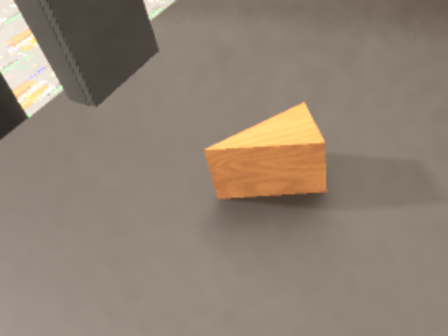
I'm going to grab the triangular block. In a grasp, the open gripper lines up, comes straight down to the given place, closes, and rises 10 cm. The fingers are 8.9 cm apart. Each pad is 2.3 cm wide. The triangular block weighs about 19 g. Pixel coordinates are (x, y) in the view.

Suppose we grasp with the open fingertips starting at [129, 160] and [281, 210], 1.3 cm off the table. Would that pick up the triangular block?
No.
